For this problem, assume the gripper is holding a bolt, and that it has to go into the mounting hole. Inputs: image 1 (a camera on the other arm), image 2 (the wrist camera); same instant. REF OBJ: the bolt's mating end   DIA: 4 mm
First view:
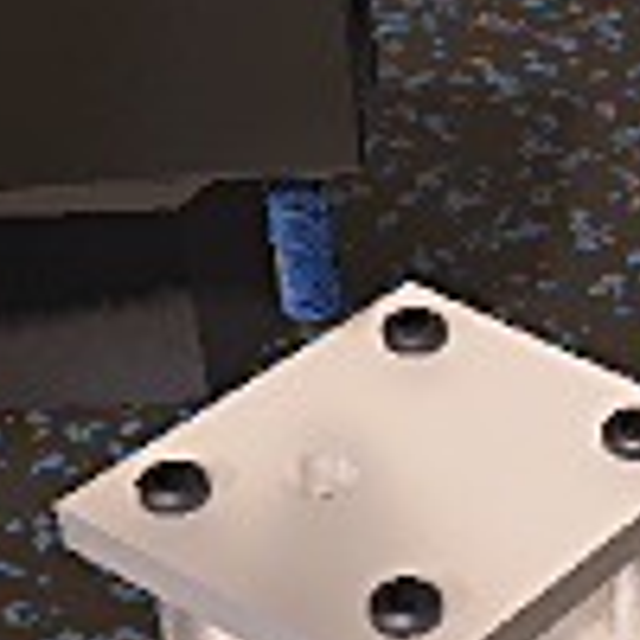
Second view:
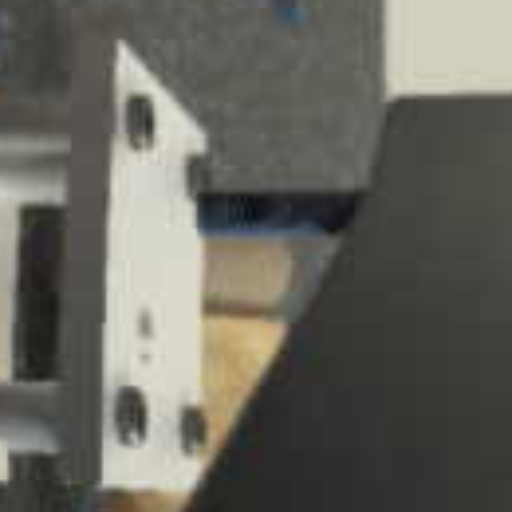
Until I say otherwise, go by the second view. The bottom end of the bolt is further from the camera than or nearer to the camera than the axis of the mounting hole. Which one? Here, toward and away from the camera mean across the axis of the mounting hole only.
nearer
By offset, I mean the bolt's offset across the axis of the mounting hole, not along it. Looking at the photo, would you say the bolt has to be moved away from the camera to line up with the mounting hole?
Yes
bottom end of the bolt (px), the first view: (310, 305)
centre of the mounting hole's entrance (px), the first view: (318, 475)
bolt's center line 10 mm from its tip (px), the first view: (294, 183)
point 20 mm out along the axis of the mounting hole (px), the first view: (285, 227)
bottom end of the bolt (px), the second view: (199, 214)
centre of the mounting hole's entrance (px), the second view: (145, 332)
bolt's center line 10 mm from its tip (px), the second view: (326, 213)
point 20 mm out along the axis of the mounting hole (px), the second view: (386, 333)
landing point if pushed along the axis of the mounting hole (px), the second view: (122, 213)
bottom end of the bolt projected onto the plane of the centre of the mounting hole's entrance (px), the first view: (319, 377)
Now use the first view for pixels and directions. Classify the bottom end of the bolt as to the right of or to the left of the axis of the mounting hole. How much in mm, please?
1.0 mm right
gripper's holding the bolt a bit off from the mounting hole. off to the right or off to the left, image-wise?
to the right
